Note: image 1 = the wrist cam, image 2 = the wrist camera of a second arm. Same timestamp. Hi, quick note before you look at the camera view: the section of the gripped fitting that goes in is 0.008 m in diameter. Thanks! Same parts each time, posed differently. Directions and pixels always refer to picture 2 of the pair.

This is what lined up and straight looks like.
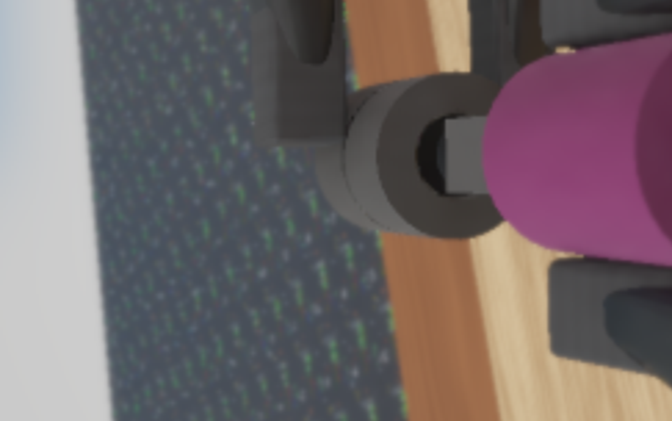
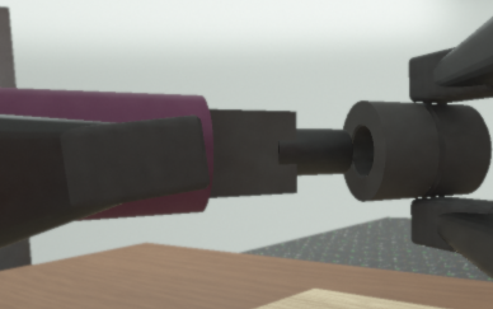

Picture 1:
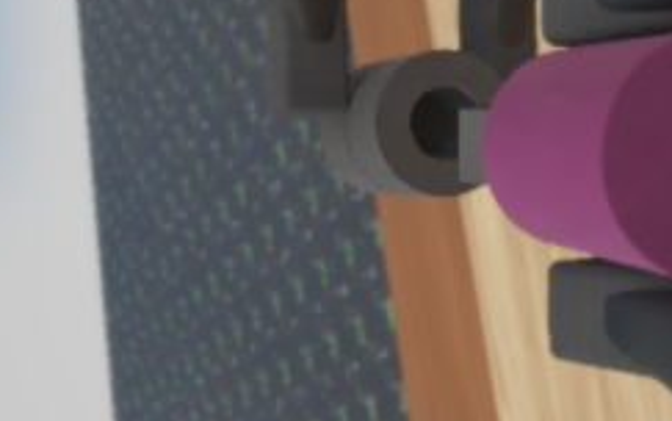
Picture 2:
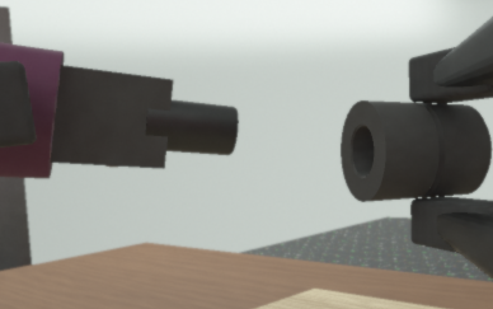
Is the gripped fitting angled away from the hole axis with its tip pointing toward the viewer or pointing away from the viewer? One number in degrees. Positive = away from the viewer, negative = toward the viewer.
-2
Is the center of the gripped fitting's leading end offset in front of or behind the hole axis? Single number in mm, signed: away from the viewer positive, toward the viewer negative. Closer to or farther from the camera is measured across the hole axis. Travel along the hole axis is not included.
2.8
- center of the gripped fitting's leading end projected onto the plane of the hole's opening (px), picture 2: (354, 131)
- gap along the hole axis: 21.8 mm

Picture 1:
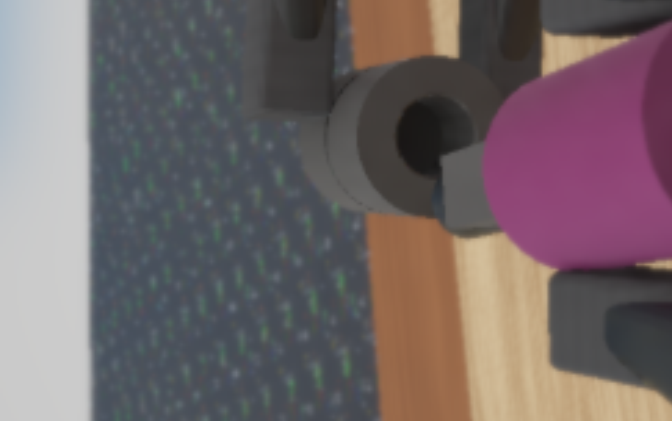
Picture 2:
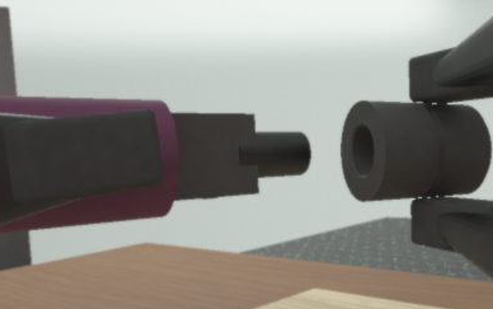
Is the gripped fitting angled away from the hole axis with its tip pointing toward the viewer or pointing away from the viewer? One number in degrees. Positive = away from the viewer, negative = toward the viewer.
8
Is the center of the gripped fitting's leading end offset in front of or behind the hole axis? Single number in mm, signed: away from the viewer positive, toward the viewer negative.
7.1
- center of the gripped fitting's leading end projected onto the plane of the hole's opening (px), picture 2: (345, 152)
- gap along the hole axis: 8.7 mm
